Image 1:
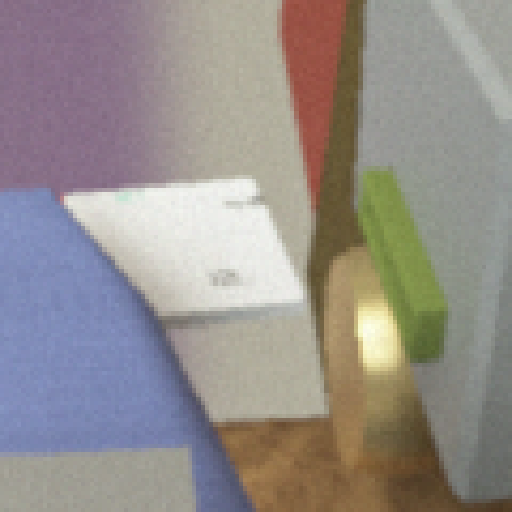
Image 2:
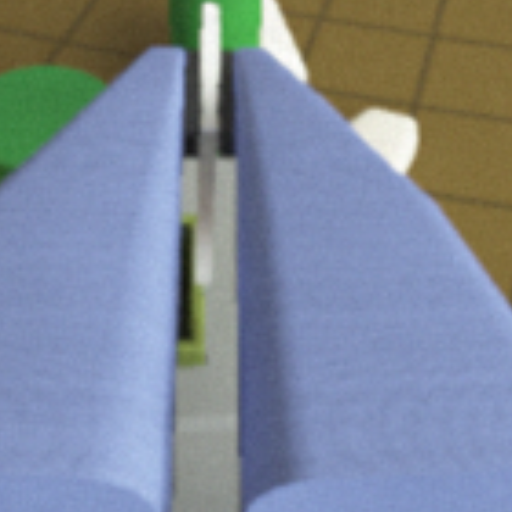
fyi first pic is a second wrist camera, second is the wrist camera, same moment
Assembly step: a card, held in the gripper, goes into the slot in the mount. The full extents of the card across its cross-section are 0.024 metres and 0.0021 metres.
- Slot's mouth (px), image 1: (383, 261)
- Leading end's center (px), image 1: (278, 242)
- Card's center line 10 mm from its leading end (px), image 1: (193, 251)
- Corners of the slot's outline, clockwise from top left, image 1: (362, 190), (408, 314), (405, 340), (361, 215)
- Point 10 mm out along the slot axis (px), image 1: (300, 267)
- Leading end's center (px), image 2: (203, 220)
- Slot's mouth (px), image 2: (177, 277)
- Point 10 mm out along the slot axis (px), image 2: (176, 232)
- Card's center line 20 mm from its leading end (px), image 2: (207, 127)
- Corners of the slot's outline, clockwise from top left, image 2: (166, 220), (189, 220), (191, 339), (165, 339)
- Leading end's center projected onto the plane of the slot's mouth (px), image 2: (204, 278)
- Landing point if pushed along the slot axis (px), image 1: (386, 234)

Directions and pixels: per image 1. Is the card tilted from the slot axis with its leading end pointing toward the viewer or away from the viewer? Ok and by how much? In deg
Away, 6 degrees

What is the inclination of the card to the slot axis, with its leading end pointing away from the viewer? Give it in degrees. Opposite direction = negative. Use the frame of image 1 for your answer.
6

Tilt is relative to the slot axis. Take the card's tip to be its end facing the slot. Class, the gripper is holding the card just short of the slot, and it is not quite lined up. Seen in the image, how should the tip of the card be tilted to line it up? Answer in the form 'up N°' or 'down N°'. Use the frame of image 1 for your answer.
down 2°

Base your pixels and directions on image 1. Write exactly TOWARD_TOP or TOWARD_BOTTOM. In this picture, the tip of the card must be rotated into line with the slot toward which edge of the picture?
TOWARD_BOTTOM

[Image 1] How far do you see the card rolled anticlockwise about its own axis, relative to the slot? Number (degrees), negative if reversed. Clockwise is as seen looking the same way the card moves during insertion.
-2

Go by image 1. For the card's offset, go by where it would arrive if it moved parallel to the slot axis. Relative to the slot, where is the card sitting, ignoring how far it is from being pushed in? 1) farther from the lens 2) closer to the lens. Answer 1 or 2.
2

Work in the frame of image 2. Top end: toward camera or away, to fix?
away

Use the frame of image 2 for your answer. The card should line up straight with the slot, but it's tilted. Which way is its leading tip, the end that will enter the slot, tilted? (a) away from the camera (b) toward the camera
a
